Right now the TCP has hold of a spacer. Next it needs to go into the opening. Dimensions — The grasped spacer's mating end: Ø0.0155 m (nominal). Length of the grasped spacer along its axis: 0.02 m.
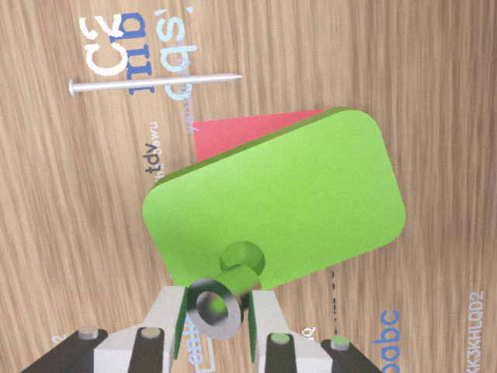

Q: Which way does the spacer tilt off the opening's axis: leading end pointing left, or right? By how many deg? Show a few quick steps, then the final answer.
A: Leading end at (242, 284)
10 mm back along its center line: (227, 296)
If it were straight, that would be at (243, 299)
The difference has a component of 15.1 px left
At about 2.99 px/mm, that's 15.1 / 2.99 = 5.1 mm
Its back end leans asin(5.1 / 10) = 31° that way, so its leading end points right
Answer: right, 31°
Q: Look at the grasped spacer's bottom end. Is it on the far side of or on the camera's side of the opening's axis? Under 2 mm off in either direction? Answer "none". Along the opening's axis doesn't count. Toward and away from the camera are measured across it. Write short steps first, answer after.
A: Leading end at (242, 284), opening at (242, 262)
Gap along the axis ≈ 10.9 mm
Pushed straight in, it lands at (241, 271)
Its miss has a component of 9.2 px away from the camera
Scale that way ≈ 2.44 px/mm
Offset = 9.2 / 2.44 = 3.8 mm
Answer: far side
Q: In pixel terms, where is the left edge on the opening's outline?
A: (219, 263)
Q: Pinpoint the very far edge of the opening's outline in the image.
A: (243, 283)
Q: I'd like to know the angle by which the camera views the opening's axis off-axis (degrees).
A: 24°
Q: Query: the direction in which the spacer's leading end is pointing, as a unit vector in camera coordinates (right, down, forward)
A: [0.48, -0.20, 0.85]
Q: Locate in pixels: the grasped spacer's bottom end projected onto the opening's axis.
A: (243, 275)
